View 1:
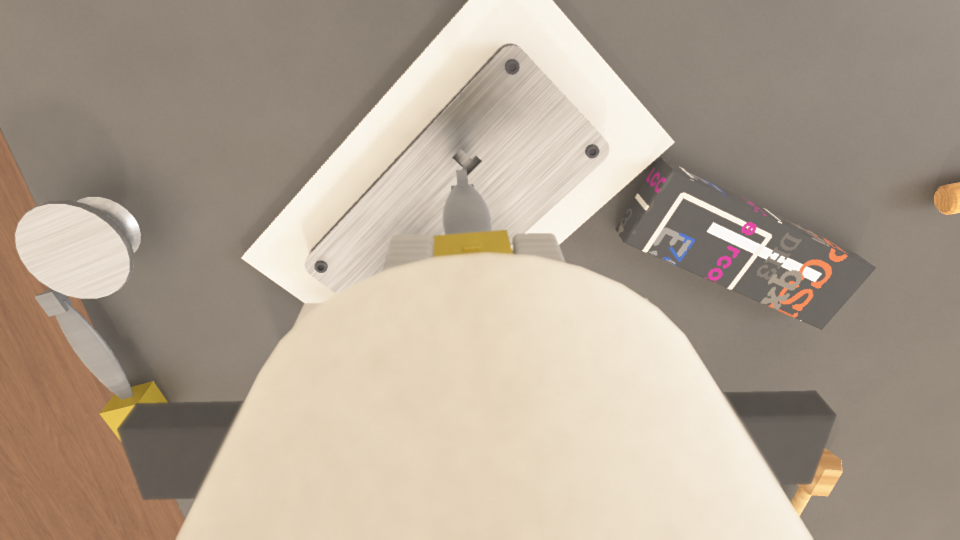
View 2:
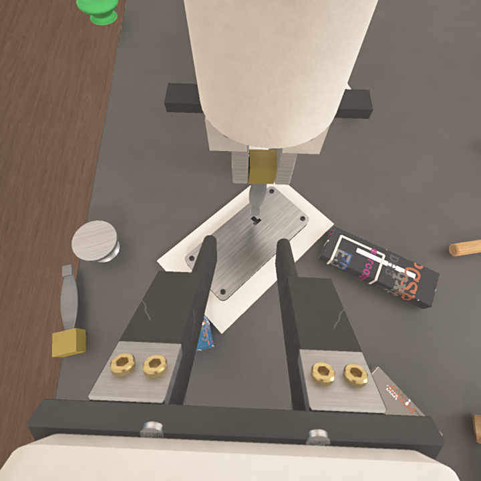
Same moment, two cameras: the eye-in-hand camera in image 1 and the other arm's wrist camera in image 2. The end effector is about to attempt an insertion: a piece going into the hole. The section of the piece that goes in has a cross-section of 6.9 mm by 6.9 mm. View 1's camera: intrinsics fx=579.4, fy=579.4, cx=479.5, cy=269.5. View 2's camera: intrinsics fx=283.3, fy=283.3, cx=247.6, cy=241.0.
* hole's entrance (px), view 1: (465, 161)
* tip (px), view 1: (461, 180)
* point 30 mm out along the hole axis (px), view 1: (468, 194)
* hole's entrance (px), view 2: (255, 220)
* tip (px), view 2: (254, 211)
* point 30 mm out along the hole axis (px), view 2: (257, 202)
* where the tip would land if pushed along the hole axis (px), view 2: (253, 220)
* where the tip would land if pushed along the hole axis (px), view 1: (460, 163)
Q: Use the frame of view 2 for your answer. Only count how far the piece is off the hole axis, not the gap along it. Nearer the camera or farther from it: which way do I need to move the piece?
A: Farther from it.
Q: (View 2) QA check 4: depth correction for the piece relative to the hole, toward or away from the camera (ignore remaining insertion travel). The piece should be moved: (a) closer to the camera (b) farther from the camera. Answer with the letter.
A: b
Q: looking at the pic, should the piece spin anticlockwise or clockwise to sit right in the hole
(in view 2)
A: anticlockwise
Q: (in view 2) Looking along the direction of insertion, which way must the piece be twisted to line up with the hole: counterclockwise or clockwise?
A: counterclockwise
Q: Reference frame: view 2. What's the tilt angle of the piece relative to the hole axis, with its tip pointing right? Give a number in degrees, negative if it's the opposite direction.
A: -1
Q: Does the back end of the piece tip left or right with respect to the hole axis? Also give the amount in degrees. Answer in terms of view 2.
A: 1 degree right
